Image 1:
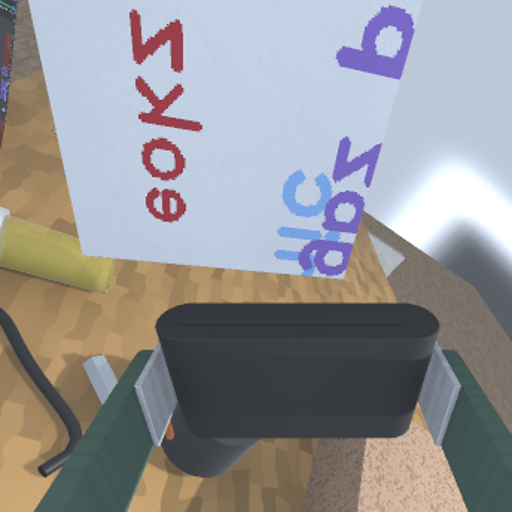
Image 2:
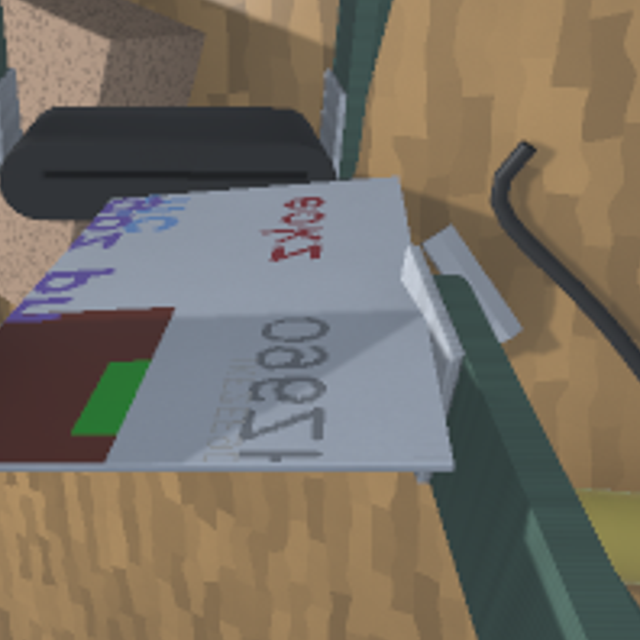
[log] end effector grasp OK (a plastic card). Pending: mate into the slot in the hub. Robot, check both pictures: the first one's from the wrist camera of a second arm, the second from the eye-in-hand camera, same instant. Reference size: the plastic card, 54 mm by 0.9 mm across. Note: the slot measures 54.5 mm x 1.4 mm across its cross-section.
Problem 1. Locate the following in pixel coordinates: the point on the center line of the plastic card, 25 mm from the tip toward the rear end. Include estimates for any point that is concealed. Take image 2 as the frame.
(231, 236)
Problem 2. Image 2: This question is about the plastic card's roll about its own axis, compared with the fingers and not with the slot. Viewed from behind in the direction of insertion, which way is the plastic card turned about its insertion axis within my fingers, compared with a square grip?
Anticlockwise
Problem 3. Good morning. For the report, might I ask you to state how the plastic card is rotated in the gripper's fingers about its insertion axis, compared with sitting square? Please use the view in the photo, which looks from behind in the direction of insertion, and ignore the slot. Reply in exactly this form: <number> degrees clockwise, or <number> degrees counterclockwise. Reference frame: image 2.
8 degrees counterclockwise
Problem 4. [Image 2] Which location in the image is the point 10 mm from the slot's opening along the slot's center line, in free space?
(173, 190)
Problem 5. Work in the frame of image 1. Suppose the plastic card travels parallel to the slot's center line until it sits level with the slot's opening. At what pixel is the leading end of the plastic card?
(231, 328)
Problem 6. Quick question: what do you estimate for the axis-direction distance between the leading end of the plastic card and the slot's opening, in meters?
0.0157
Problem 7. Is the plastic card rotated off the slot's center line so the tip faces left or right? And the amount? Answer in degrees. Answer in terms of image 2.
10° right
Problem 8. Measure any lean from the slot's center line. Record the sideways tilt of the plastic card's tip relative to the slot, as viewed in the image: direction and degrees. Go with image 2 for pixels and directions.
Right, 10°
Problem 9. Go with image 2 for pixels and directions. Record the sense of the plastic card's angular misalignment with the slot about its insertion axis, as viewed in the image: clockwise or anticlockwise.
anticlockwise
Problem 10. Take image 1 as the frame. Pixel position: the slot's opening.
(291, 323)
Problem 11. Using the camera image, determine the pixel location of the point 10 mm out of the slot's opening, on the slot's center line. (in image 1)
(291, 287)
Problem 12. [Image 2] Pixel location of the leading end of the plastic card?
(249, 190)
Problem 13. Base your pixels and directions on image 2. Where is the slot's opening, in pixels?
(174, 175)
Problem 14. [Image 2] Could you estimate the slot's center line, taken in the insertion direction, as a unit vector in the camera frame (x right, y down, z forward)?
[0.01, -0.42, 0.91]
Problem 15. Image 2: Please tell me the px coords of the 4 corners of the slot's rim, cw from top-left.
(46, 171), (302, 173), (301, 180), (47, 178)
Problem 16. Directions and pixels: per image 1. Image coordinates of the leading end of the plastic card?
(223, 267)
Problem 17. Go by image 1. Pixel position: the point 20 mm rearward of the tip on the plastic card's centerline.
(228, 166)
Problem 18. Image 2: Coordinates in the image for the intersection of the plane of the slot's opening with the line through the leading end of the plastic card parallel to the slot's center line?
(244, 167)
